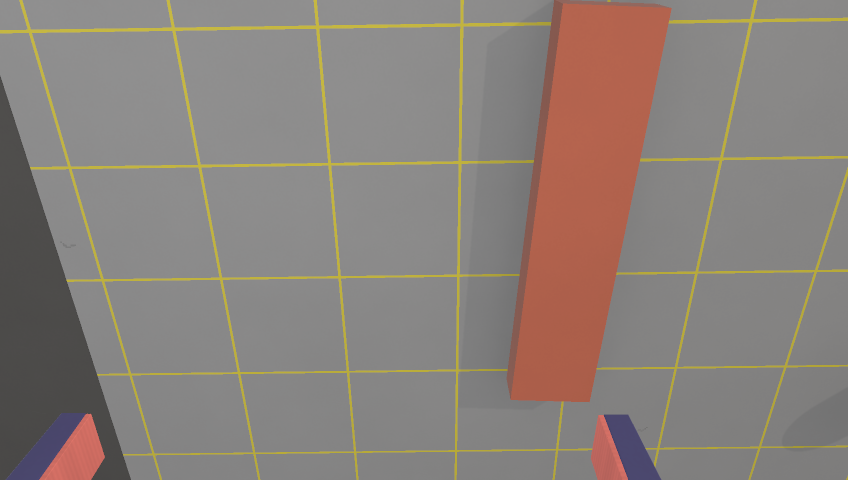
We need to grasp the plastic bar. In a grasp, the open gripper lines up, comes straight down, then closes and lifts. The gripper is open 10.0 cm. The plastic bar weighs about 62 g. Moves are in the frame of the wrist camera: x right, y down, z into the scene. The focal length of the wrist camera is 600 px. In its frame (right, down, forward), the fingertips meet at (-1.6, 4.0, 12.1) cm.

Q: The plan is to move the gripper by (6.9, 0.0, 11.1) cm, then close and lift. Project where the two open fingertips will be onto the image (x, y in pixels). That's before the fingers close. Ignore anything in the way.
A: (432, 341) and (690, 342)

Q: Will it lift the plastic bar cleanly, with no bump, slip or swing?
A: No.
